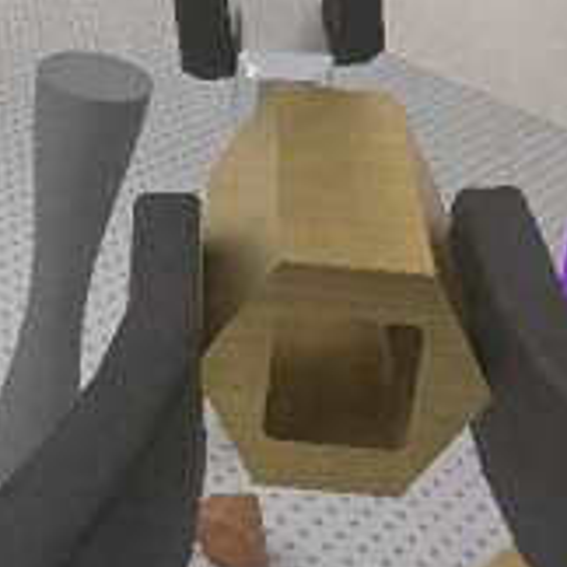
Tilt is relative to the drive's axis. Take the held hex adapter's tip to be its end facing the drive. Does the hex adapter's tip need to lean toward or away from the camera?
It needs to lean toward the camera.
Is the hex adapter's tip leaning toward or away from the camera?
It's leaning away from the camera.
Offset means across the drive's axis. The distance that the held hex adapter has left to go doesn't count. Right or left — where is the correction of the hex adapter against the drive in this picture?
Left
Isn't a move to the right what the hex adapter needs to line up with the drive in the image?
No
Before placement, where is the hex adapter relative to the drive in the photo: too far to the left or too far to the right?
It's too far to the right.
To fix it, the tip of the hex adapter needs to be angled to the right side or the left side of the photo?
It needs to be angled to the left side.
